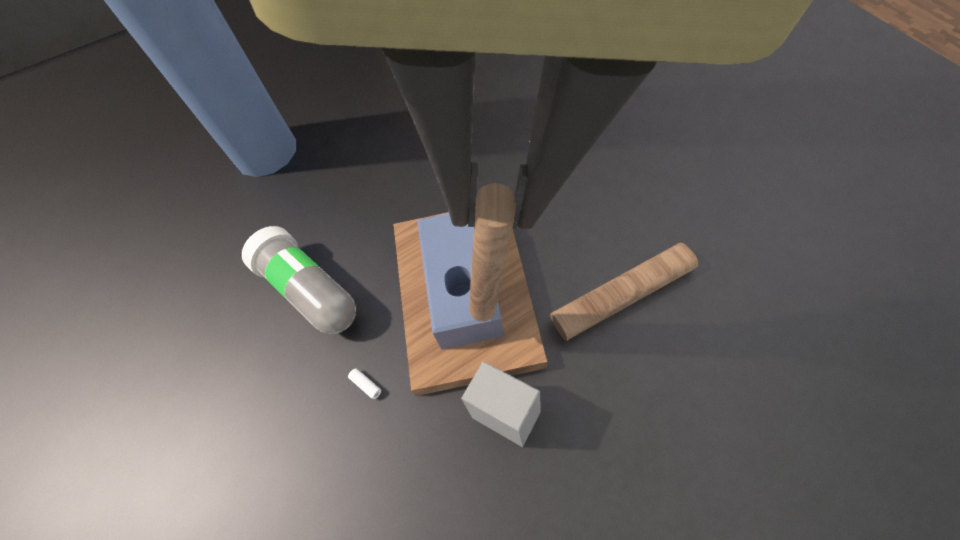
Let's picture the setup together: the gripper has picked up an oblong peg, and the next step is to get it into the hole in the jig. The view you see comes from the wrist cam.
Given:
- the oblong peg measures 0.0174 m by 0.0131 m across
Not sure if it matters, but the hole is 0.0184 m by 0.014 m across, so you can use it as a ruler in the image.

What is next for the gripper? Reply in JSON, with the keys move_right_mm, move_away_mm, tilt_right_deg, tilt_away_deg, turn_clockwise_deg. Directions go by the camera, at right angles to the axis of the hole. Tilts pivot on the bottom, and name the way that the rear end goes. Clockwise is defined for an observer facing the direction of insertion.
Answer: {"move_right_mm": -8.5, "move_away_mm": 21.7, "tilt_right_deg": -8, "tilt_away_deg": 5, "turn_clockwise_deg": -11}
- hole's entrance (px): [457, 281]
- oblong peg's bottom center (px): [482, 305]
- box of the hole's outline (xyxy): [444, 266, 471, 296]
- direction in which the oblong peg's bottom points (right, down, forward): [-0.05, 0.45, 0.89]
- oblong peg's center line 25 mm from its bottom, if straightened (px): [476, 281]
